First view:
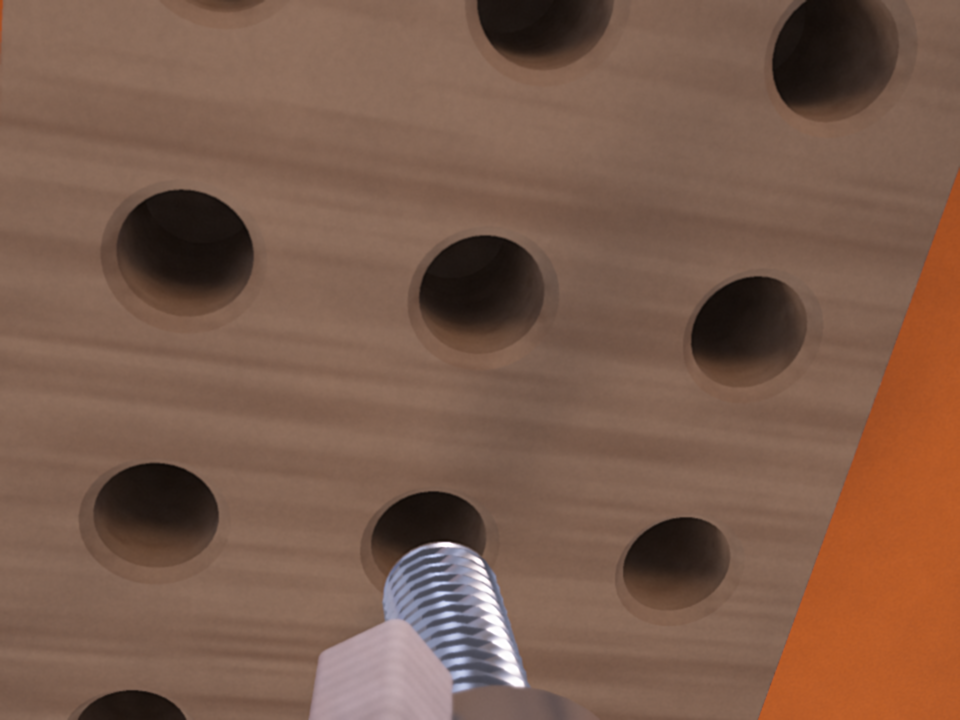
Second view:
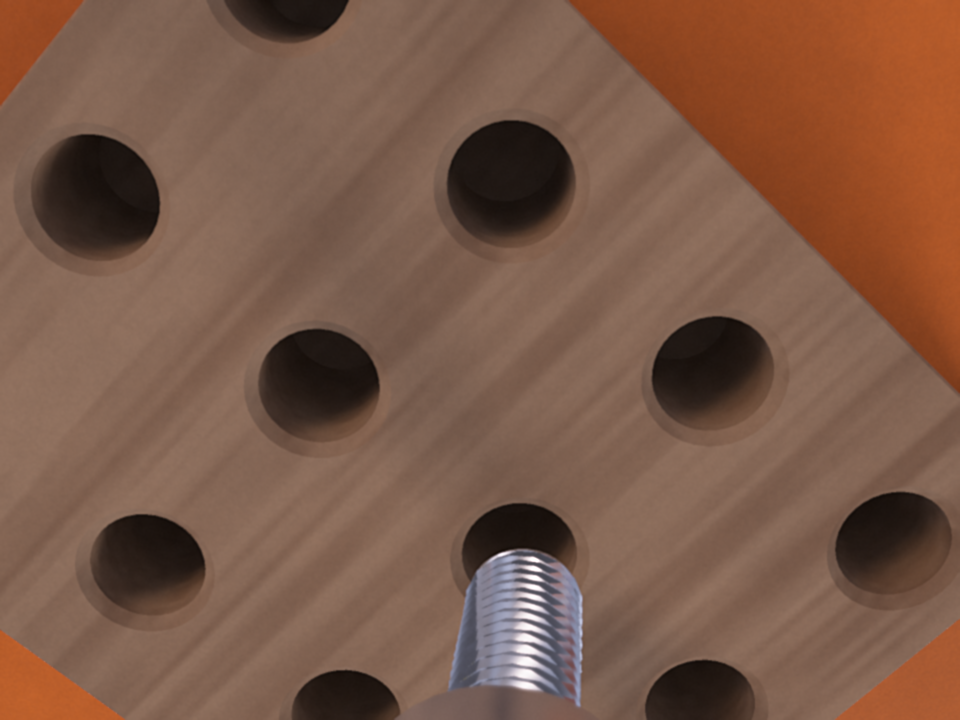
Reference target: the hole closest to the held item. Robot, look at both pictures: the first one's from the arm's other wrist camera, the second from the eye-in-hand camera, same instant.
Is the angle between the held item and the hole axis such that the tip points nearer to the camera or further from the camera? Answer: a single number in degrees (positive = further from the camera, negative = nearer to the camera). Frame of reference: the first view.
5.8
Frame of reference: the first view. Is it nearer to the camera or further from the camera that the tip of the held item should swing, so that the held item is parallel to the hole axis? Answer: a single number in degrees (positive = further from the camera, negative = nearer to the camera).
-5.8
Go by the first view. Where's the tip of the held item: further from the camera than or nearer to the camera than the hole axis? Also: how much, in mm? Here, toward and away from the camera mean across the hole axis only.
0 mm
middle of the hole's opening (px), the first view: (430, 547)
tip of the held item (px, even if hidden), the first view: (439, 591)
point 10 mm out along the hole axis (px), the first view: (438, 587)
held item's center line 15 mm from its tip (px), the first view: (452, 650)
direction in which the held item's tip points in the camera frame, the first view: [-0.13, -0.31, 0.94]
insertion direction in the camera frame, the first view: [-0.14, -0.41, 0.90]
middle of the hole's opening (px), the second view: (519, 560)
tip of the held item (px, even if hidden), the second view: (524, 598)
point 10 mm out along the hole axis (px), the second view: (522, 596)
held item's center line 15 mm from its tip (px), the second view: (518, 656)
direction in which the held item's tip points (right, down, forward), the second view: [0.09, -0.29, 0.95]
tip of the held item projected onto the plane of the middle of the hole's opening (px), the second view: (521, 560)
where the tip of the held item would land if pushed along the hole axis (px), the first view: (430, 549)
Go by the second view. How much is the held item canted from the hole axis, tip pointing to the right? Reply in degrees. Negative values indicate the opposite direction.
5.0
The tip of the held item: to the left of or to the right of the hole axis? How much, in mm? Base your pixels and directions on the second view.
0 mm
